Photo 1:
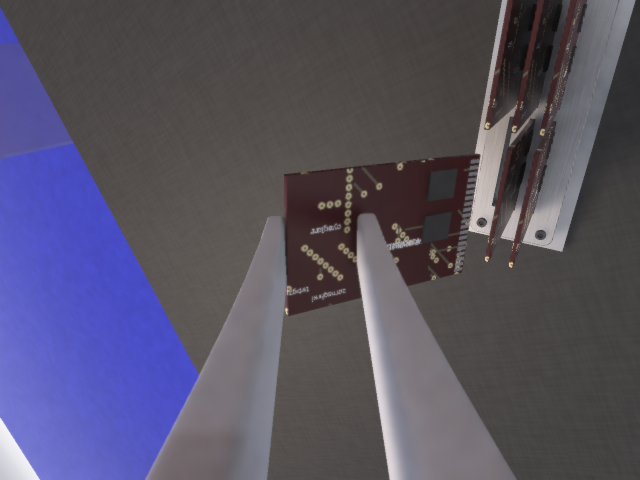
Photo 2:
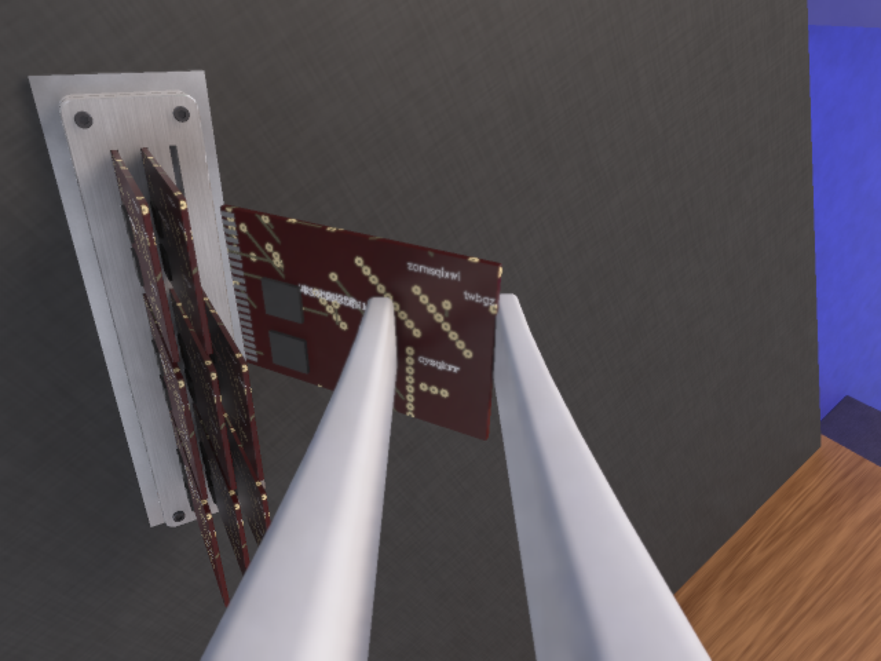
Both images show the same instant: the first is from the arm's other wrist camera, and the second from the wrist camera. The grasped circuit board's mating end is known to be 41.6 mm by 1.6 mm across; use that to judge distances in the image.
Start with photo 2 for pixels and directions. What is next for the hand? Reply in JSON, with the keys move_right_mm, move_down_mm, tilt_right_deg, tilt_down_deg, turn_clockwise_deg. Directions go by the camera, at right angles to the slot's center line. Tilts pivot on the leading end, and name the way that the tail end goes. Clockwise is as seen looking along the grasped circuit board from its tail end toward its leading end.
{"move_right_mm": 1.2, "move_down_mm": 0.6, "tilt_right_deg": -34, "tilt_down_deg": -2, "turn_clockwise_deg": 2}
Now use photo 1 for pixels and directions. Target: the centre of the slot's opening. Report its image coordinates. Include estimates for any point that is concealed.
(502, 163)
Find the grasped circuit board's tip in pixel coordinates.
(469, 215)
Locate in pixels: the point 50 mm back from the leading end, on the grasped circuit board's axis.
(338, 240)
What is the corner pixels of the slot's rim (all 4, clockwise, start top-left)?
(509, 116), (515, 116), (496, 206), (491, 206)
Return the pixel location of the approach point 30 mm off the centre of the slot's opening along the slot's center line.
(489, 181)
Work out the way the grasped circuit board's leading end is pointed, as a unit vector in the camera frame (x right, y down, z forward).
[0.89, -0.16, 0.42]
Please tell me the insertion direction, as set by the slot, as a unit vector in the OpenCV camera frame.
[0.50, -0.37, 0.79]
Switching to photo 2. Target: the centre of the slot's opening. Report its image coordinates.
(184, 211)
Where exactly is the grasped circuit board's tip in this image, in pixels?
(235, 288)
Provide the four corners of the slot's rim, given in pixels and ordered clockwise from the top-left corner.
(169, 145), (176, 144), (198, 270), (191, 271)
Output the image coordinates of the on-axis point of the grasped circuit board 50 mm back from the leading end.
(421, 339)
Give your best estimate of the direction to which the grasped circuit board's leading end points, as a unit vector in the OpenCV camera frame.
[-0.90, -0.24, 0.36]
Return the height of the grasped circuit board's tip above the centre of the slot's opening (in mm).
70.2 mm
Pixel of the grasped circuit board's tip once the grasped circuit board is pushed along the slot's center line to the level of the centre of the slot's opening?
(180, 210)
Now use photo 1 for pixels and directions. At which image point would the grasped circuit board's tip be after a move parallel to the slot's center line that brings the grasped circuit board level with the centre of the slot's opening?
(505, 165)
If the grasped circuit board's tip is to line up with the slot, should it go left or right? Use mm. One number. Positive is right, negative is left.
-1.2
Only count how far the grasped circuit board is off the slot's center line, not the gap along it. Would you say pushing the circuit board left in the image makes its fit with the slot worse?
No
